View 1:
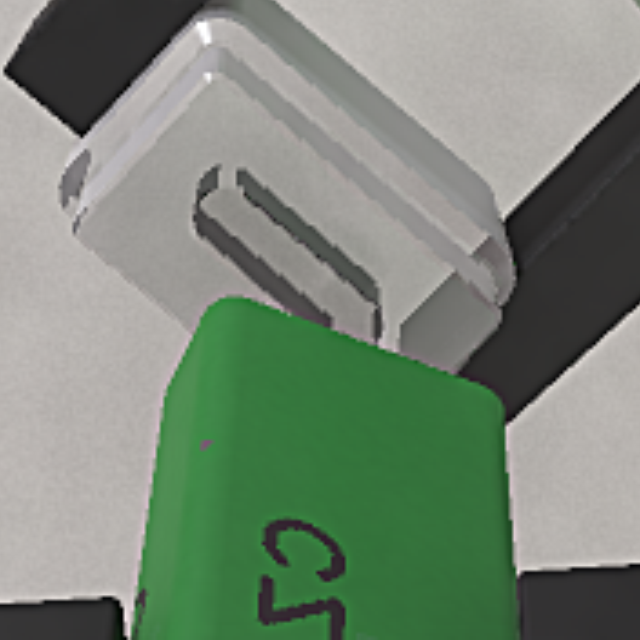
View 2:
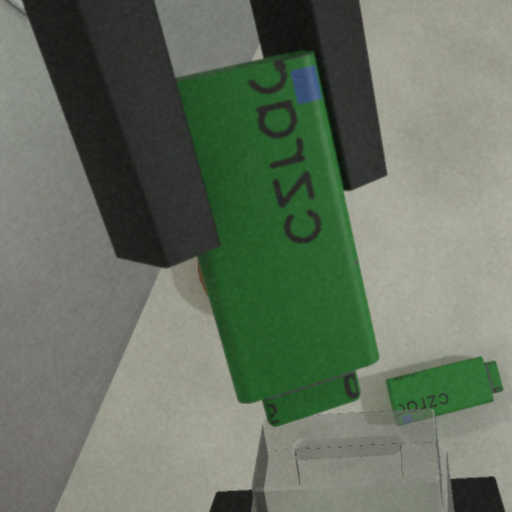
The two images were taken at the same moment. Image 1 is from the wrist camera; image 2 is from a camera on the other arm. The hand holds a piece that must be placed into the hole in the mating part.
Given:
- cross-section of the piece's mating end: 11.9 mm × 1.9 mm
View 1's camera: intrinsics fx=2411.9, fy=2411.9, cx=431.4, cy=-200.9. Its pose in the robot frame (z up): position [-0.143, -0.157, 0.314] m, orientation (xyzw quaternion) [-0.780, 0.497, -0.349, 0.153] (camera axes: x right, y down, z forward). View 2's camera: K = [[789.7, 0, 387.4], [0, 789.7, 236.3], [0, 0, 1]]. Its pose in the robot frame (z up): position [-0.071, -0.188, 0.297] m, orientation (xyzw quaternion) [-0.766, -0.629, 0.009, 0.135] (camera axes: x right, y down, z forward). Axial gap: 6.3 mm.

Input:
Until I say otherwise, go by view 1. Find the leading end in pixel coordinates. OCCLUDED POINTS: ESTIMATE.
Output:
(336, 346)
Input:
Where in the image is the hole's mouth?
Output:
(288, 275)
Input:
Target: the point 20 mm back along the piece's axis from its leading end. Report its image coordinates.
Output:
(328, 582)
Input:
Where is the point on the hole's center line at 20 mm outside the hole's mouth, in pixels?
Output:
(287, 402)
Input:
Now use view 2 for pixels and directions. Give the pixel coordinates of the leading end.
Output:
(315, 410)
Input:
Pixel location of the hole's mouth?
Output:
(347, 445)
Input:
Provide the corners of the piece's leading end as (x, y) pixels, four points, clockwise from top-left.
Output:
(271, 421), (356, 393), (360, 399), (273, 428)
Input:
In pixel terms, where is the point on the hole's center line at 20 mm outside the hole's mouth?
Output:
(333, 316)
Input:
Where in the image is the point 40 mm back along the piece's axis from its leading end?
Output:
(235, 87)
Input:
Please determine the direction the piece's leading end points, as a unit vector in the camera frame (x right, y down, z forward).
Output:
[0.19, 0.94, 0.30]
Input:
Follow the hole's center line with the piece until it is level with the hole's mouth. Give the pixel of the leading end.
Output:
(320, 448)
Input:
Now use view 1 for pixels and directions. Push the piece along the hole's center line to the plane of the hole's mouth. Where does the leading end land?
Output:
(334, 308)
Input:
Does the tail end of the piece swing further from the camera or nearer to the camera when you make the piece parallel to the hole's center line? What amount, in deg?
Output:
Nearer, 14 degrees
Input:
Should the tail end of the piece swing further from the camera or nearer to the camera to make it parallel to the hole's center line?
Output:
Nearer
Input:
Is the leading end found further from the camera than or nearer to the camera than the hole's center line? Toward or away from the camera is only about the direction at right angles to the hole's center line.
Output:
Further
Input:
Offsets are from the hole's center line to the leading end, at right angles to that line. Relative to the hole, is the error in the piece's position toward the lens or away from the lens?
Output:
Away from the lens
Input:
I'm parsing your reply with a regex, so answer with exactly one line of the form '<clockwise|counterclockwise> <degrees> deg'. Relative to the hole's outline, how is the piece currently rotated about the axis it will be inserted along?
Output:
counterclockwise 18 deg
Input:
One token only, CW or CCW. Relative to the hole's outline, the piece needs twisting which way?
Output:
CW
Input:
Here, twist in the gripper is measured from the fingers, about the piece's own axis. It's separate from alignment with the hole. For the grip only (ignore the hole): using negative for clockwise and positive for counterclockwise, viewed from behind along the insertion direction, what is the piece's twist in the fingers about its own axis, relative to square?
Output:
-28°
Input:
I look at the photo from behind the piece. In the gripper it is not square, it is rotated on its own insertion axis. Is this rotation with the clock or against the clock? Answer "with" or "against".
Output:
with
